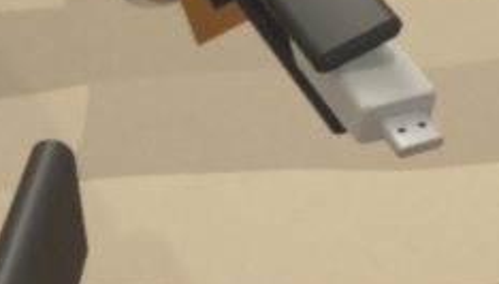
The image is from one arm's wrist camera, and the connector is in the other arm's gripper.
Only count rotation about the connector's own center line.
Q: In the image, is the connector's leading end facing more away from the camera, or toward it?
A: Toward
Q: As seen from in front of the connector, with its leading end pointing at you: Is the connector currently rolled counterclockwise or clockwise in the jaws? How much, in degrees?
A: Clockwise, 20°
